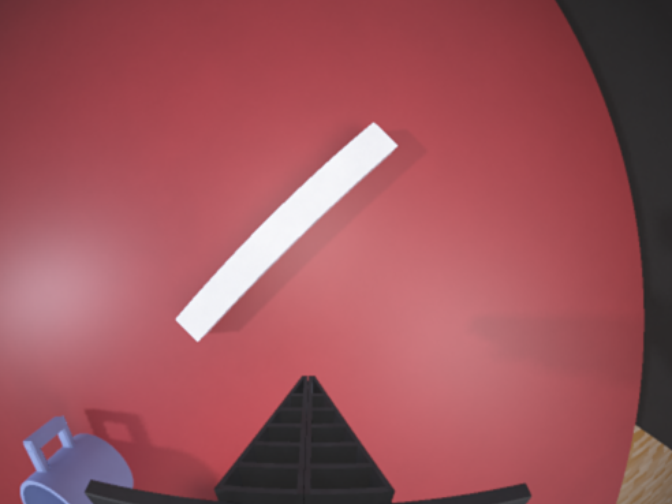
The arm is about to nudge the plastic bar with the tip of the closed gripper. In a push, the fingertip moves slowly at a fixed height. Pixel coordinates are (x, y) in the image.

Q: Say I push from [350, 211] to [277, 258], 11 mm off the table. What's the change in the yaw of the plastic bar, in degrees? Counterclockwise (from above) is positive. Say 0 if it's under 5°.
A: 0
